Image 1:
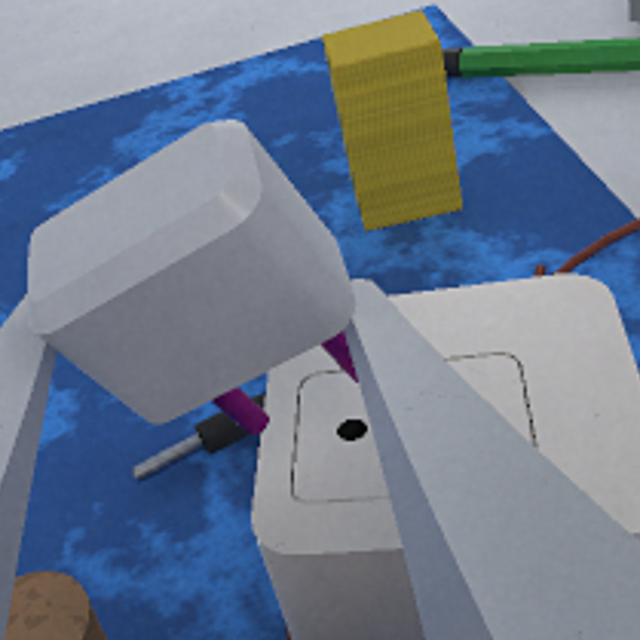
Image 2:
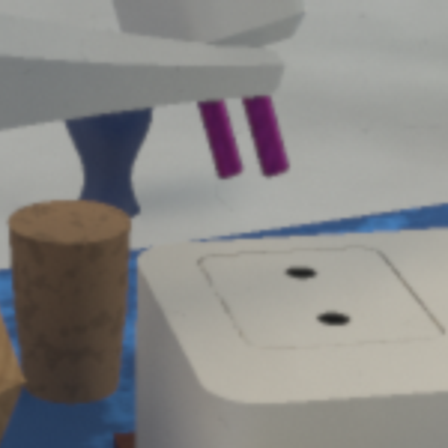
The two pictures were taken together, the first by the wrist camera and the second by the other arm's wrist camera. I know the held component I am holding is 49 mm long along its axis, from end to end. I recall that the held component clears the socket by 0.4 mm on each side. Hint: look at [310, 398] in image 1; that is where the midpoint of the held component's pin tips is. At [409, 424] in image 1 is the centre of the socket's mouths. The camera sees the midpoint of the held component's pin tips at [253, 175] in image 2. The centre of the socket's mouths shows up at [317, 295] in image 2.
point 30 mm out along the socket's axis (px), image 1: [380, 280]
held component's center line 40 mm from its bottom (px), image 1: [162, 251]
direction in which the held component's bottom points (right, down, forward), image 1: [0.54, 0.55, 0.64]
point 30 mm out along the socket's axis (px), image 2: [329, 103]
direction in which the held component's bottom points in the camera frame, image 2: [0.28, 0.90, 0.34]
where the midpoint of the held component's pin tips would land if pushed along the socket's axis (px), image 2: [249, 266]
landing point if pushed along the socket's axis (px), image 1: [328, 465]
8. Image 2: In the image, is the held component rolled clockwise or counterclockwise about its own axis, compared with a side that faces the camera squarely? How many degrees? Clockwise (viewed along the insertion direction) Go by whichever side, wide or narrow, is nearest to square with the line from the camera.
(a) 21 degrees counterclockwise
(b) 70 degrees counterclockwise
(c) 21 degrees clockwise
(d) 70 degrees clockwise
a
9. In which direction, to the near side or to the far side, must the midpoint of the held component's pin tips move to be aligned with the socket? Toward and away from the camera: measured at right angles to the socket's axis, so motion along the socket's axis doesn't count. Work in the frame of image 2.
near side
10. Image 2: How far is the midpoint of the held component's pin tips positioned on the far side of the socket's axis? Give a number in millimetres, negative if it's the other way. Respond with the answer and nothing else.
10.7
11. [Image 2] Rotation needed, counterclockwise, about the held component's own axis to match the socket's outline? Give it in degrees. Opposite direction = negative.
-10
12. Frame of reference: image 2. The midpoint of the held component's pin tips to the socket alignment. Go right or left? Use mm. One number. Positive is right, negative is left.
10.9
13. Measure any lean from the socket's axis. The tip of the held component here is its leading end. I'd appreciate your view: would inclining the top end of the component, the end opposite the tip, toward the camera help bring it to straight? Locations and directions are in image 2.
Yes
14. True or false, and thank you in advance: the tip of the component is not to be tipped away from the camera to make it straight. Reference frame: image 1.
True
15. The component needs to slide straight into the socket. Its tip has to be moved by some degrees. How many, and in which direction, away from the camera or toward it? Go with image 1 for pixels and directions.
12 degrees, toward the camera.
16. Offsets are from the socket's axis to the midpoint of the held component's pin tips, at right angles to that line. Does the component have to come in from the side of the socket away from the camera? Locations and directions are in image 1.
No
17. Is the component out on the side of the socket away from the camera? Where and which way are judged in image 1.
No
